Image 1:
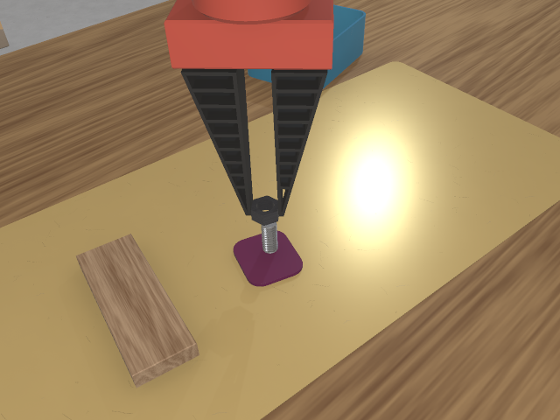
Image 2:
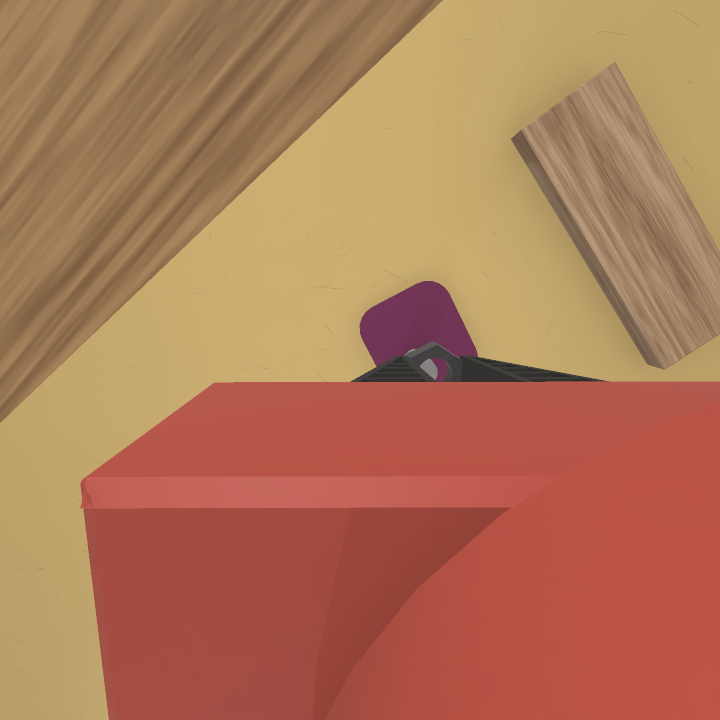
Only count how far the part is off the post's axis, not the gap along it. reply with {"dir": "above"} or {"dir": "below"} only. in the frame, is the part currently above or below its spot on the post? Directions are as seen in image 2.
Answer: {"dir": "above"}

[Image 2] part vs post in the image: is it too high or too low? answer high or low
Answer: high

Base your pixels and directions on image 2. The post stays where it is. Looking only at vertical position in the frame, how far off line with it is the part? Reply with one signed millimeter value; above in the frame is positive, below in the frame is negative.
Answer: +3.3 mm

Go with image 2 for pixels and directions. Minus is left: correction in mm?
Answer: -1.4 mm

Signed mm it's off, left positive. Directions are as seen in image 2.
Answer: -1.4 mm

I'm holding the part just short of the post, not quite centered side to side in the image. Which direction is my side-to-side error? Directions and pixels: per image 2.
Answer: Rightward.
